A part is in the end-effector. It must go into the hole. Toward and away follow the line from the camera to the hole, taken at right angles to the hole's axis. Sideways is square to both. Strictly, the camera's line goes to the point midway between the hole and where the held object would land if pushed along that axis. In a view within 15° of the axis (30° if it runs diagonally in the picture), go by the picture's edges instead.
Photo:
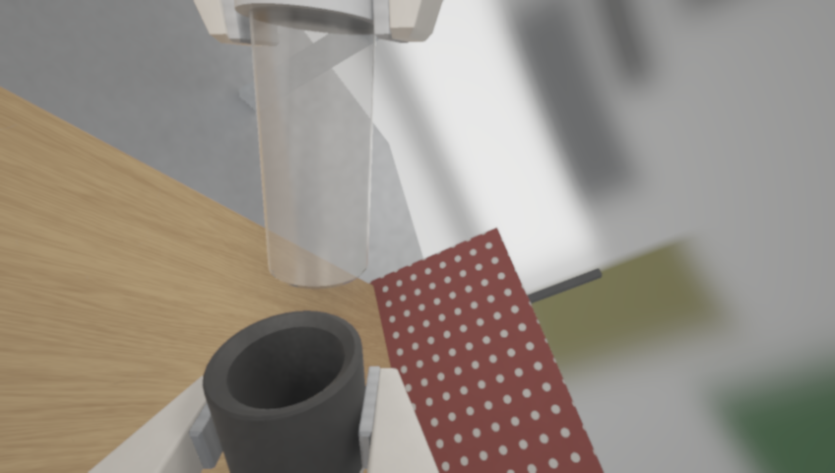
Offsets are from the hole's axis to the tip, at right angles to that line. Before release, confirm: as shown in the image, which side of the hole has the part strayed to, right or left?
Right
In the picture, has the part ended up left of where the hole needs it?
No
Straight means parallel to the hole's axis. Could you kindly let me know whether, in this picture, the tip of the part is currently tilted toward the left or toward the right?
The tip is tilted toward the left.
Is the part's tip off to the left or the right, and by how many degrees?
The left, 5.4°
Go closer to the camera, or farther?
Closer.
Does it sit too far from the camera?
Yes.
